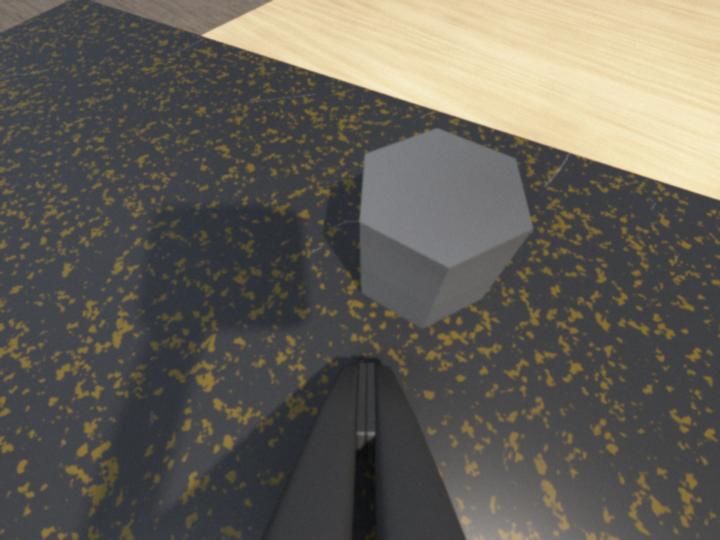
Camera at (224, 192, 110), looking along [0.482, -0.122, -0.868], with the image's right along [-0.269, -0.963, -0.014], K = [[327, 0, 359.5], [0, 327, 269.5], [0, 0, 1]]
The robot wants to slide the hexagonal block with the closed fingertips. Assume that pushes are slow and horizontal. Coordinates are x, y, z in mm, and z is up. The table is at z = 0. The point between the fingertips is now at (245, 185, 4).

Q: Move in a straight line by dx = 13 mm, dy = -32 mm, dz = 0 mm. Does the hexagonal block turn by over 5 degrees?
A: Yes

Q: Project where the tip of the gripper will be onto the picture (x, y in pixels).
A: (445, 311)

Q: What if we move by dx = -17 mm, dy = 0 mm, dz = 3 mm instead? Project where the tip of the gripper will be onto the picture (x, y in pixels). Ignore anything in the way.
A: (383, 433)

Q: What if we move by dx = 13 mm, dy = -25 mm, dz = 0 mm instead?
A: (426, 316)

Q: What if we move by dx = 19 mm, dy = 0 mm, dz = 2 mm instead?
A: (351, 319)

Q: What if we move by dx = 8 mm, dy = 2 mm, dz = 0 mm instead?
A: (353, 352)
